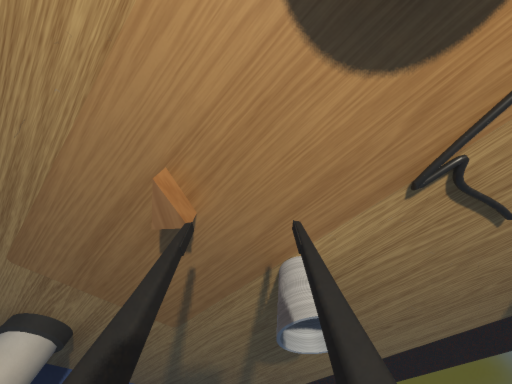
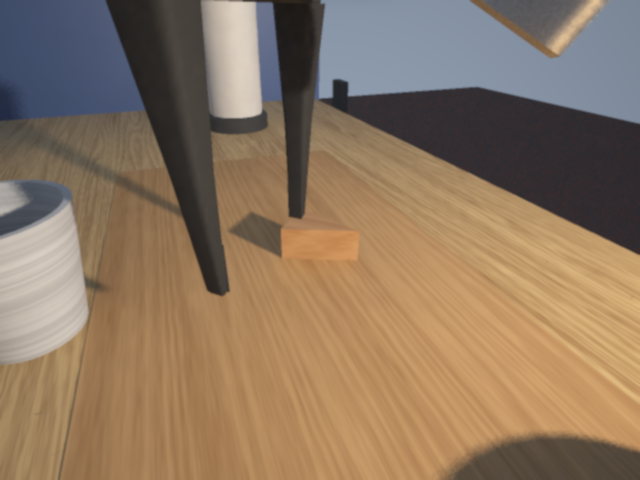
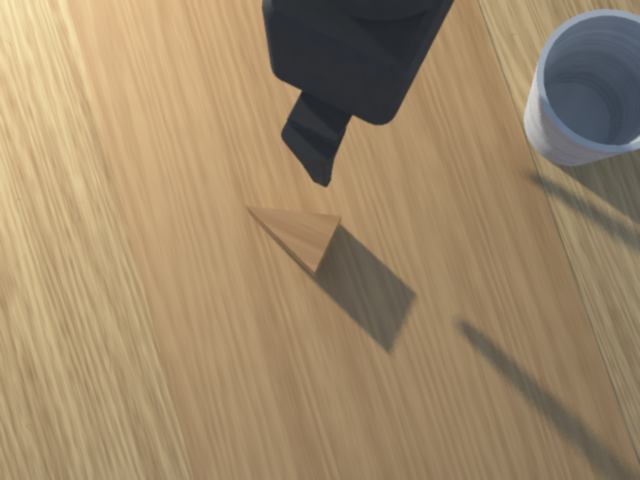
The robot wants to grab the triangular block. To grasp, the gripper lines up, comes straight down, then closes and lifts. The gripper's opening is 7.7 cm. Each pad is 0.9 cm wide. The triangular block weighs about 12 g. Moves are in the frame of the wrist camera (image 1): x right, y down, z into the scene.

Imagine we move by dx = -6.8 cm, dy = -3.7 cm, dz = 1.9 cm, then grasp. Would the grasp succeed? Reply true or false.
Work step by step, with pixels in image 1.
Open fingertips: [123, 180] and [211, 179]
Their height above the table: 0.6 cm
Way in: clear.
The fingers overlap it by 1.8 cm from their tips.
Width at the pads: 0.9 cm
Once gripped, the pads press on it about 20° from head-on.
Weight: about 12 g
Center of mass: [170, 206], 2.4 cm horizontally from the middle of where it's gripped
The pads can hold that.
Answer: true

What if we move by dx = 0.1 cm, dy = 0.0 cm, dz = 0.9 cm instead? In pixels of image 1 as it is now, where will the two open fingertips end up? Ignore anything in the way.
[198, 223] and [291, 222]

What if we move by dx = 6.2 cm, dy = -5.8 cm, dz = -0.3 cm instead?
[273, 150] and [374, 148]

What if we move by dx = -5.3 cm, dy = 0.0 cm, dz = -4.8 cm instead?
[54, 244] and [206, 242]

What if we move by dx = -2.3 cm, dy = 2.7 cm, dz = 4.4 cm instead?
[186, 244] and [261, 243]

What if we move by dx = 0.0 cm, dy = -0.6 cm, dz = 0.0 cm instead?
[193, 218] and [292, 216]

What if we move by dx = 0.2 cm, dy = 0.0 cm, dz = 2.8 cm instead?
[206, 220] and [288, 219]
